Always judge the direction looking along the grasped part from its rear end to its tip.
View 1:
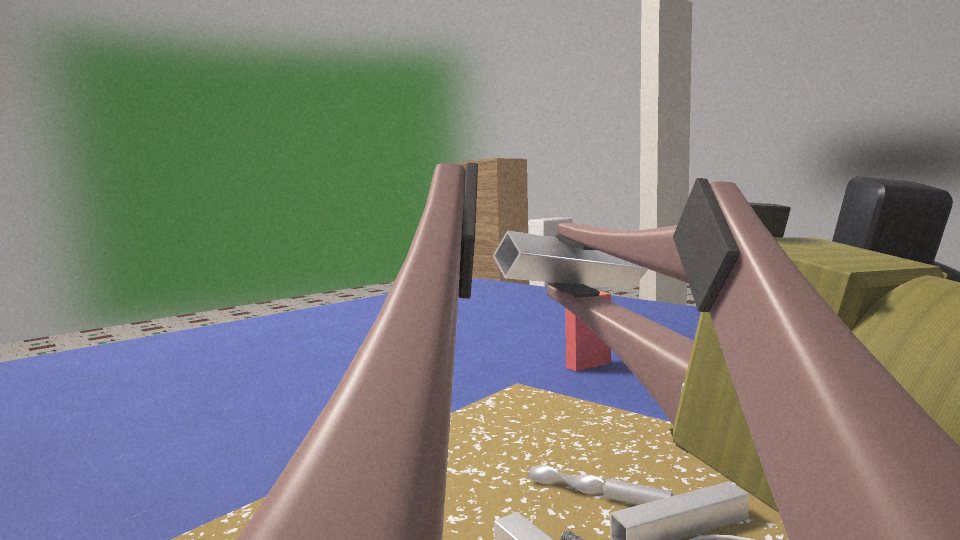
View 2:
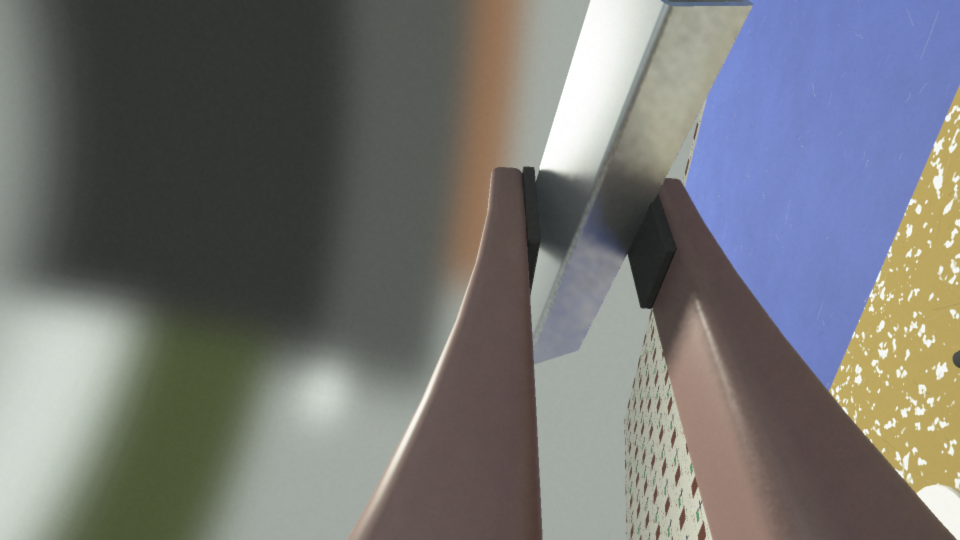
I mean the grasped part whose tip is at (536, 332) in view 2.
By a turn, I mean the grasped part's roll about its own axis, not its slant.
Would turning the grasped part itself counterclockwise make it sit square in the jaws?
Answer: No

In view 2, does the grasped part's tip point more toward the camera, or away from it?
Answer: Away

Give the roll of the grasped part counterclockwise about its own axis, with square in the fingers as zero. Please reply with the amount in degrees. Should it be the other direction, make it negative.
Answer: 26
